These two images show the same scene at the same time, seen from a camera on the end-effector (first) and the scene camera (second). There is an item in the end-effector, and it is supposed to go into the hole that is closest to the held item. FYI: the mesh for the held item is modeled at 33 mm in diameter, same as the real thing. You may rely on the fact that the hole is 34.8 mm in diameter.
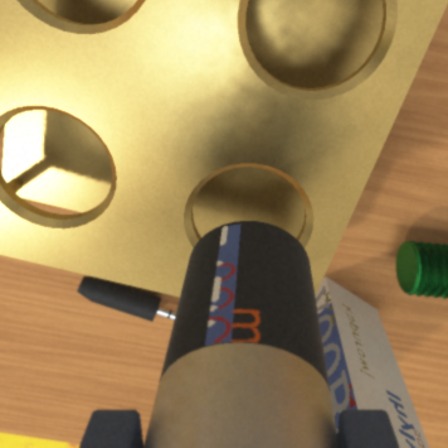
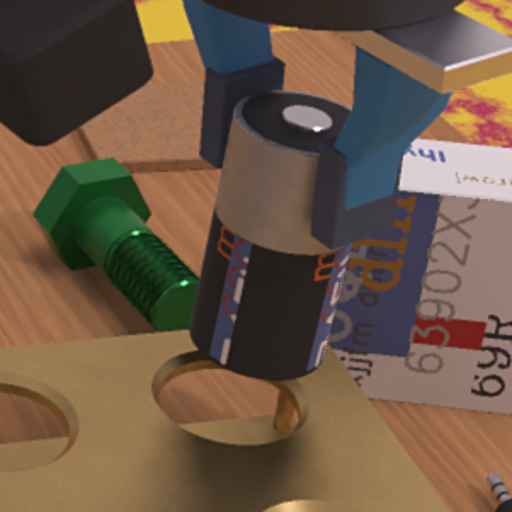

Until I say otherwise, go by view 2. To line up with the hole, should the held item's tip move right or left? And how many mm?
4.1 mm left
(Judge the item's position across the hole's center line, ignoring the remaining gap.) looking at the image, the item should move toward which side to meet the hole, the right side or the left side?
the left side
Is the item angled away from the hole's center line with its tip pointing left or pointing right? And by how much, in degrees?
3° left
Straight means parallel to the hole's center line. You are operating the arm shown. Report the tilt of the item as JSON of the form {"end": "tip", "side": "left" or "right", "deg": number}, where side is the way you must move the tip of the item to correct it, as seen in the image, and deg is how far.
{"end": "tip", "side": "right", "deg": 3}
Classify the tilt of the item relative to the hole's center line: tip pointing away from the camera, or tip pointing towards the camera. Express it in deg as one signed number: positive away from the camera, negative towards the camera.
-1
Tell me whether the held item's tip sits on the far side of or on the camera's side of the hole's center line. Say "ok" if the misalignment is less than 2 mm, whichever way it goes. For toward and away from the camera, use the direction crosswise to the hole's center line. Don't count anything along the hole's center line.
Far side
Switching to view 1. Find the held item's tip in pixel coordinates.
[249, 269]
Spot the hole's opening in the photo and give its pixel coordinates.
[248, 222]
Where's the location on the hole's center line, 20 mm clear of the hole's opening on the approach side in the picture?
[247, 266]
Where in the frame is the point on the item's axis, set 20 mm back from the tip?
[246, 333]
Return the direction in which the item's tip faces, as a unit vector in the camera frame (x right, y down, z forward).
[0.04, -0.42, 0.90]
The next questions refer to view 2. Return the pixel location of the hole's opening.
[230, 395]
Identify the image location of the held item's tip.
[255, 341]
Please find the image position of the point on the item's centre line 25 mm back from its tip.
[275, 255]
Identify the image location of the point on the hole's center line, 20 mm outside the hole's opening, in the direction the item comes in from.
[240, 327]
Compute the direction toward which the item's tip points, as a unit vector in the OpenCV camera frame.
[-0.11, 0.89, 0.44]
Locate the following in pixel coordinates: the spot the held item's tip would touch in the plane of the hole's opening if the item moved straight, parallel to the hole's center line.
[248, 387]
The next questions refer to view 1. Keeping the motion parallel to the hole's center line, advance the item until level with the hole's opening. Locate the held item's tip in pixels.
[249, 239]
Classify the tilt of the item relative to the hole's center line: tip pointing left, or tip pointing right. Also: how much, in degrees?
1° right
